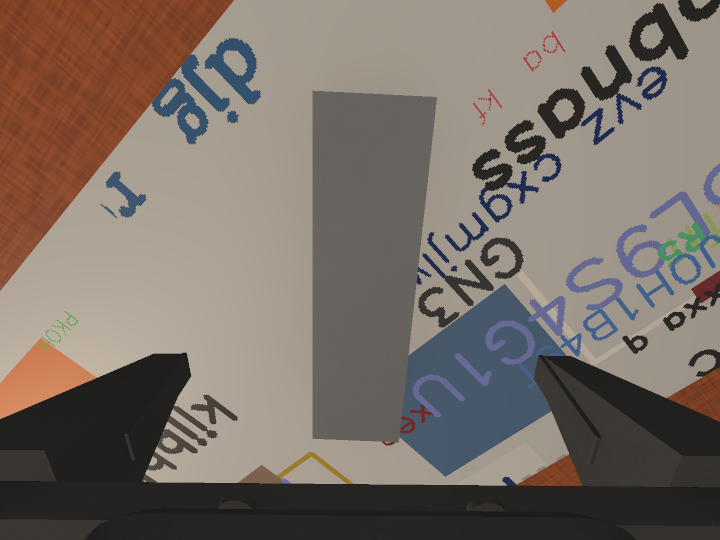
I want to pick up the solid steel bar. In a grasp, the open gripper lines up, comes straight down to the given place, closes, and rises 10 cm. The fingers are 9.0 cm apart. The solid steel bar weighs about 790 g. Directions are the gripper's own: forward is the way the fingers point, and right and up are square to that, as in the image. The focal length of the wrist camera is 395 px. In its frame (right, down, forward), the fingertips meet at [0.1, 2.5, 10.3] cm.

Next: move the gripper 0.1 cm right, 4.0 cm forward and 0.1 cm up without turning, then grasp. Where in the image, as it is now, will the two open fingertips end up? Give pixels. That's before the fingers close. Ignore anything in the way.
[237, 294] and [491, 295]

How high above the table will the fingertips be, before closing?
1.5 cm

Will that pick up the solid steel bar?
Yes
